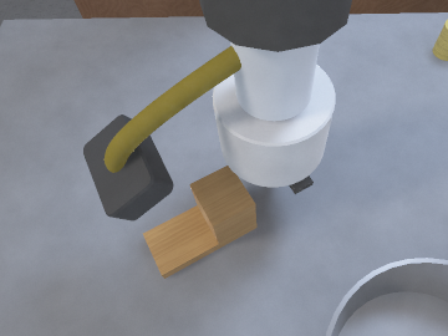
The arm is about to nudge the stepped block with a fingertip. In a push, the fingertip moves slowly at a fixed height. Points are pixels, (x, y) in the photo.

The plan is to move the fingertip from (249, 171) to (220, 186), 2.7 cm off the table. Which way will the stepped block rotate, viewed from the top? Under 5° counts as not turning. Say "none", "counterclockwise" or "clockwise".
counterclockwise
